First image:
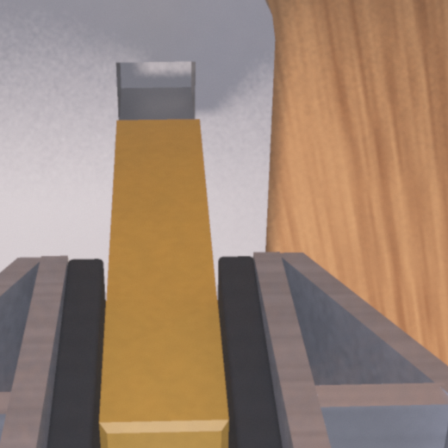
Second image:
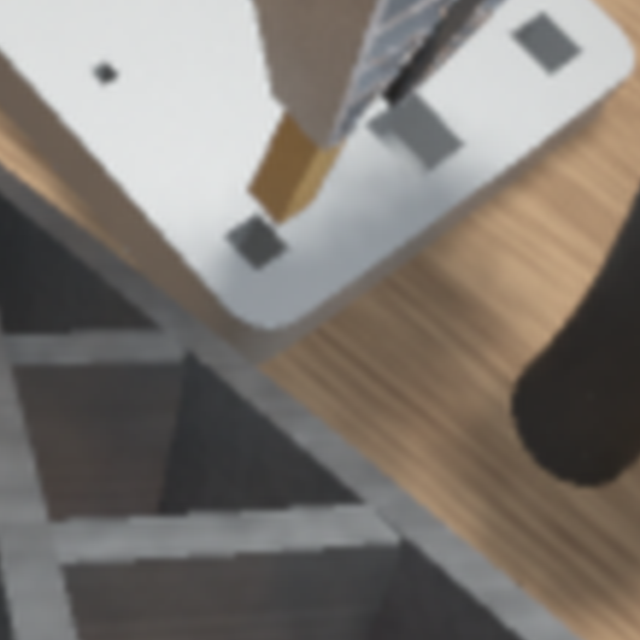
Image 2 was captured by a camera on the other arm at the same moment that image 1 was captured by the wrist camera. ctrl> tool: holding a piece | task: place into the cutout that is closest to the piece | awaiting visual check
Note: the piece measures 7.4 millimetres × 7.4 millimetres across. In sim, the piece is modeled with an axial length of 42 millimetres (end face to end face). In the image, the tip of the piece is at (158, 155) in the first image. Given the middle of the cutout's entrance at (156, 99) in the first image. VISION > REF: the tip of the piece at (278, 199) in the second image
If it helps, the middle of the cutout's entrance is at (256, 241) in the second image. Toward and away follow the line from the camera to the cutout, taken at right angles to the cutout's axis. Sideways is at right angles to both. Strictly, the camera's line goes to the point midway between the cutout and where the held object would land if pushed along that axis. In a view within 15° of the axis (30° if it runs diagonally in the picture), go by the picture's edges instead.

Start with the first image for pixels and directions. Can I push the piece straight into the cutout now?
Yes. It's lined up and straight, so push it straight in.
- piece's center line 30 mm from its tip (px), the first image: (162, 350)
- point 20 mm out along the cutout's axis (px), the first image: (158, 193)
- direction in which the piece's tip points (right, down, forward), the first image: [-0.03, -0.58, 0.82]
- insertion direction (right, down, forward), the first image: [-0.03, -0.58, 0.82]
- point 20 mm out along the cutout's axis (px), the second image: (291, 172)
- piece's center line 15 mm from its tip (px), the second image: (306, 143)
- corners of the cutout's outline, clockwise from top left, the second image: (222, 235), (258, 211), (290, 248), (254, 272)
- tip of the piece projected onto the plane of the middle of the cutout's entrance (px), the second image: (256, 242)
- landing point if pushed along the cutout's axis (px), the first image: (157, 98)
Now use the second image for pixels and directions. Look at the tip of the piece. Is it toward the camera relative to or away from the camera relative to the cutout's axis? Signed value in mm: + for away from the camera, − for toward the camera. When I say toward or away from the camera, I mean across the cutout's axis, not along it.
0
